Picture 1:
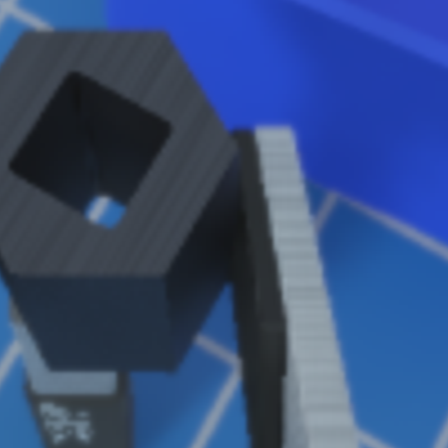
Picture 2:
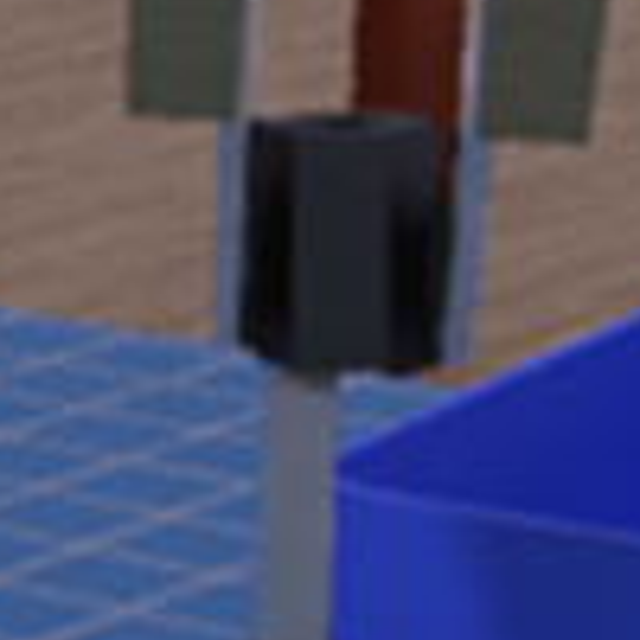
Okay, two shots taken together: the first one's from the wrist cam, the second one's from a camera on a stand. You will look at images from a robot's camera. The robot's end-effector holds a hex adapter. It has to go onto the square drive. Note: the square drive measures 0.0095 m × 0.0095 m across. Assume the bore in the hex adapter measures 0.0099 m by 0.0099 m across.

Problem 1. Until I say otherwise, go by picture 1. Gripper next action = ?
Tilt the hex adapter's rear end 2.3 degrees right and 2.8 degrees toward the bottom of the picture, pivoting on its bottom. Roll it 31.4 degrees counterclockwise, as seen from its rear end. Shift the hex adapter 5.3 mm left. Then guide it straight on.
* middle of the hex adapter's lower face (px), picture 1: (115, 262)
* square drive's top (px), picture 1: (60, 274)
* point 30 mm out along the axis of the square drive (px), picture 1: (42, 186)
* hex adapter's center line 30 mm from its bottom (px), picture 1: (92, 153)
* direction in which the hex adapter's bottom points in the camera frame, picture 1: [0.06, 0.53, 0.85]
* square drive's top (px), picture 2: (301, 380)
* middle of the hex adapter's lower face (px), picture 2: (343, 361)
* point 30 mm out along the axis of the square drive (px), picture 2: (310, 153)
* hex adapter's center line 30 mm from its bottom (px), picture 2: (343, 132)
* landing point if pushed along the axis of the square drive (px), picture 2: (342, 381)
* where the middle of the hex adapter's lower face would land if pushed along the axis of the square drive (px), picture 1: (115, 269)
